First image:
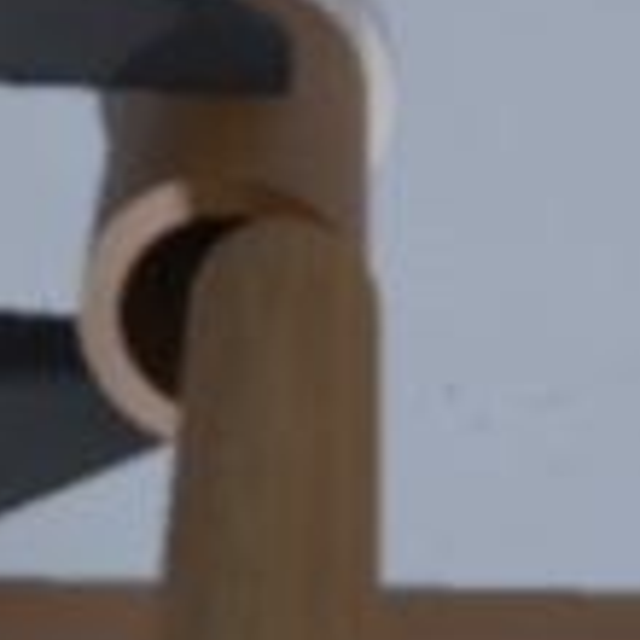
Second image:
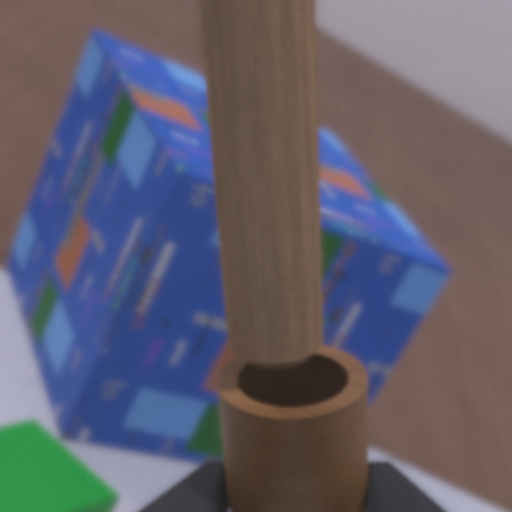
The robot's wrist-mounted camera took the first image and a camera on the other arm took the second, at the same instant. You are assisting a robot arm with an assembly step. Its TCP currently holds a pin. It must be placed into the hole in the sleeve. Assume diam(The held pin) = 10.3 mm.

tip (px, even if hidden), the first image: x=286, y=297
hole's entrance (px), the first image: x=224, y=318
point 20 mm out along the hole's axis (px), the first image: x=209, y=481
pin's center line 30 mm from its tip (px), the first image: x=272, y=556
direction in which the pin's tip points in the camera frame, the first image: [-0.01, -0.61, 0.80]
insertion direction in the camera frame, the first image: [-0.01, -0.61, 0.80]
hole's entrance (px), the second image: x=292, y=378
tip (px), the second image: x=276, y=353
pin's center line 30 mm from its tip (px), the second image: x=260, y=60
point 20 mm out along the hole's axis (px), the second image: x=284, y=194
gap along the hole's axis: 0.11 cm
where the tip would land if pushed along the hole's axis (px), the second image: x=276, y=362
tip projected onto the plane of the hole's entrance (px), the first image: x=286, y=289

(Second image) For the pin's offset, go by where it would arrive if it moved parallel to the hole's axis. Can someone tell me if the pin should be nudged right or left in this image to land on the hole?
It should be nudged right.

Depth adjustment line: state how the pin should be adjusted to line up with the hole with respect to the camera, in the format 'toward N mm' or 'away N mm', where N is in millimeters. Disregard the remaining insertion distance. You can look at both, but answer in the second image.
toward 3.5 mm

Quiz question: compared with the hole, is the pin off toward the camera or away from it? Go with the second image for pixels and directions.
Away from it

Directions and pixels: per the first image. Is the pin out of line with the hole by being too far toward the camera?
Yes

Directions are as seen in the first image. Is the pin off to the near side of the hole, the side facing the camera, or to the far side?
near
